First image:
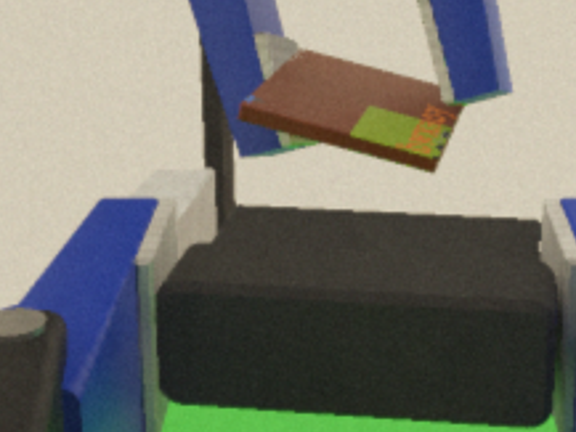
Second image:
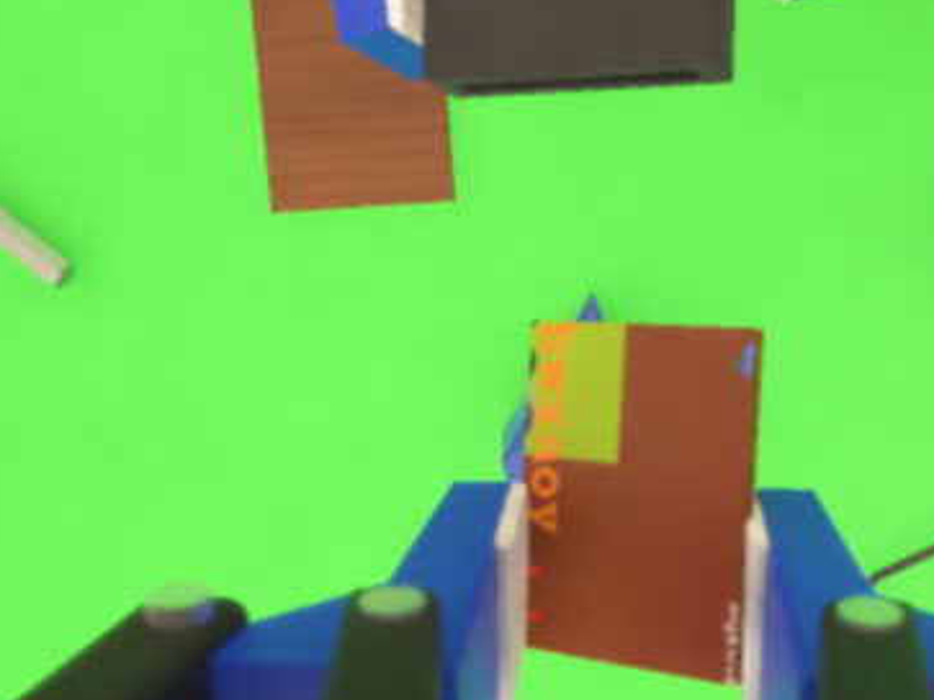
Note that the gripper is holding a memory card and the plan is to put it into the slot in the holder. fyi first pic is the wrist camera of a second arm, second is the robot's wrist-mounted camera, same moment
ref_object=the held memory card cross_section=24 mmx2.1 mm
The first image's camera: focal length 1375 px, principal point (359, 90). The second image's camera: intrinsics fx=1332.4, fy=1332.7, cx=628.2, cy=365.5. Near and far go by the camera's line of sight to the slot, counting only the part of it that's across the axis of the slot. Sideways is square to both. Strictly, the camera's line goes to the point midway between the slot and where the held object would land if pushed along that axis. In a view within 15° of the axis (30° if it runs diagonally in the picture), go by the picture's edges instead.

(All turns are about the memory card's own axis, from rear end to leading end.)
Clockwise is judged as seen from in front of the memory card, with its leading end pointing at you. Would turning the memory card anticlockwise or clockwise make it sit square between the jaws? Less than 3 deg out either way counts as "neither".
Anticlockwise

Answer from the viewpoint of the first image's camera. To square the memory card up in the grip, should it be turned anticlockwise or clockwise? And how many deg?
Anticlockwise, 30 deg

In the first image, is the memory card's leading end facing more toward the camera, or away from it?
Toward

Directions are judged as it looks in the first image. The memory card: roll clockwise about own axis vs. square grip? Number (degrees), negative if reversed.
30
